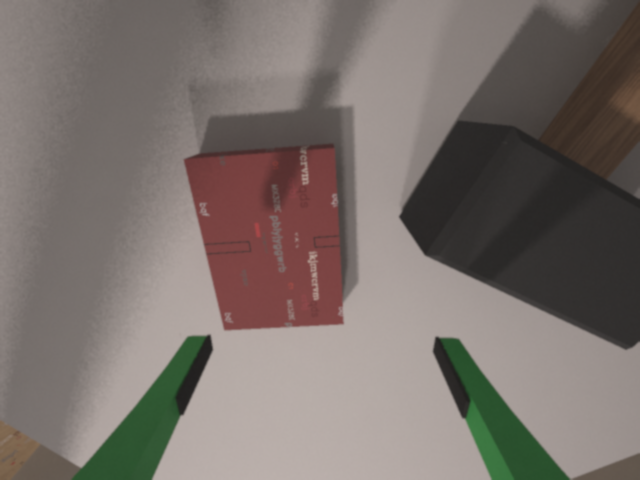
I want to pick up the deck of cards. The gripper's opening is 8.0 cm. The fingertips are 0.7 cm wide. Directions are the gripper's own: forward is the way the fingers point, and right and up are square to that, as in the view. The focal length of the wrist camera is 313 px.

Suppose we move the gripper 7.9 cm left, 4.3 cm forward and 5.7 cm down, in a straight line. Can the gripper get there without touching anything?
Yes

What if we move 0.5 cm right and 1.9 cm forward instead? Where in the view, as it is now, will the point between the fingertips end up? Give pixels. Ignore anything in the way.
(335, 311)

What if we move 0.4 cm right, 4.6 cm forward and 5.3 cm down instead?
(329, 360)

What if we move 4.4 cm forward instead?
(322, 280)

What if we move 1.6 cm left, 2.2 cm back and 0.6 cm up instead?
(268, 378)

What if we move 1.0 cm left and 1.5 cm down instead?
(297, 373)

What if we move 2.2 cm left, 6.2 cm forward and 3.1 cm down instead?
(285, 311)

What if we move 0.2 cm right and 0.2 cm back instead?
(328, 347)
